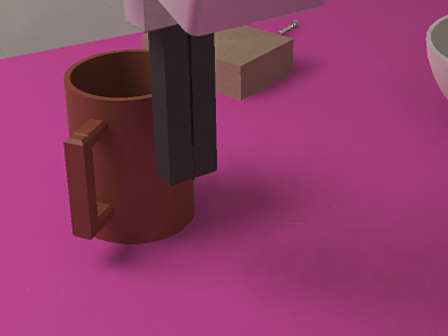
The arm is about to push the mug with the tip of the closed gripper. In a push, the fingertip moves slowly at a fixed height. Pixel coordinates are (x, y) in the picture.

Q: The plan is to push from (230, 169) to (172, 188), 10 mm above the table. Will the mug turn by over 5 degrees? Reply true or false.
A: false

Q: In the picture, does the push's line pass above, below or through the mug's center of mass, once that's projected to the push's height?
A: Through it

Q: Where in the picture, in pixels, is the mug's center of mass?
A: (127, 158)
